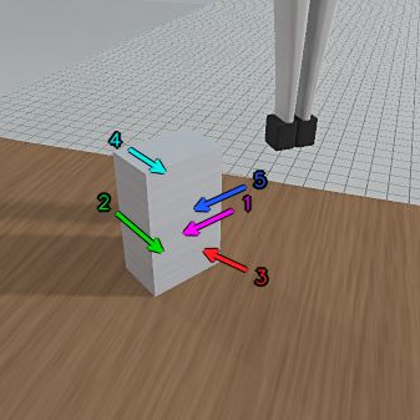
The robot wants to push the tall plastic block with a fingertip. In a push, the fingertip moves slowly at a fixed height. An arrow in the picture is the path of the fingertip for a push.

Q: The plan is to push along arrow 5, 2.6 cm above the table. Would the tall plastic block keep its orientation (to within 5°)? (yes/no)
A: yes
